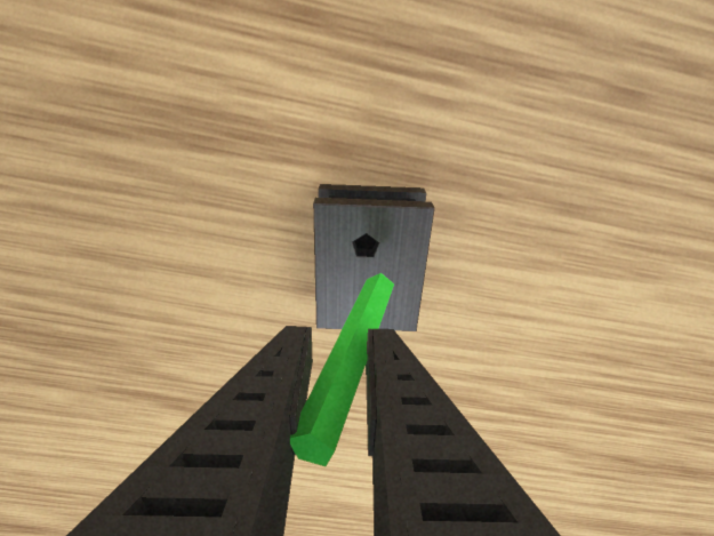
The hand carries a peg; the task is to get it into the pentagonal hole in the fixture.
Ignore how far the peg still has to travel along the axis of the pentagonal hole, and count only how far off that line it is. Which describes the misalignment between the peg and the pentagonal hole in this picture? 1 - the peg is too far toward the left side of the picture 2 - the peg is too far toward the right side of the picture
2
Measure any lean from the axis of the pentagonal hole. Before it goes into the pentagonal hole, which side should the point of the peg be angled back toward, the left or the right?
It should be angled back toward the left.
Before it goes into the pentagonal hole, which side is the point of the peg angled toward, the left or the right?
It's angled toward the right.
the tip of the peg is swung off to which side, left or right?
right
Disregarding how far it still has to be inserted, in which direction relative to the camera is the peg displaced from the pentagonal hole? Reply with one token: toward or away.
away
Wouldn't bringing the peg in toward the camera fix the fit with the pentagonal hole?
Yes
